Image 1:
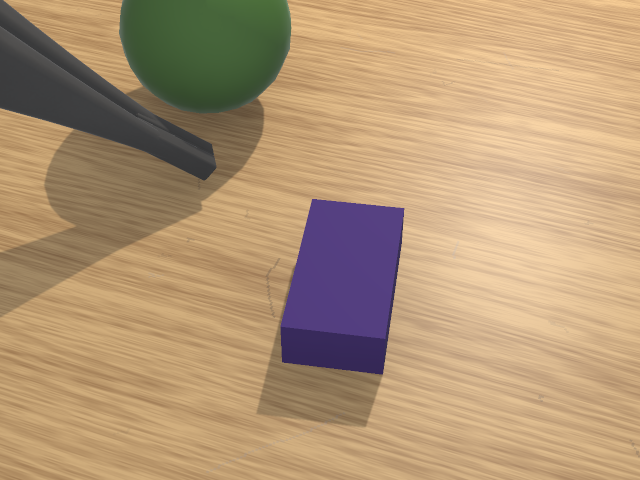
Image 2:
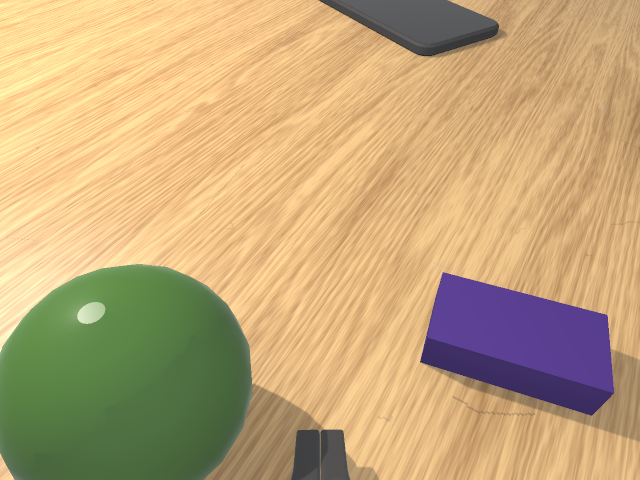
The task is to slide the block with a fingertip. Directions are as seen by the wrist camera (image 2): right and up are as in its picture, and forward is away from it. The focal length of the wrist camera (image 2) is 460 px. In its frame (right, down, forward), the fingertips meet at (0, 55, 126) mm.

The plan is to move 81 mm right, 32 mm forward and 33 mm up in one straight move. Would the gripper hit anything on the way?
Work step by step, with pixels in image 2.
Path of the gripper's tip: (320, 441) to (555, 306)
Height above the table: 7 mm to 7 mm
After 45 mm, a finger hits the block at (465, 359).
Answer: Yes.
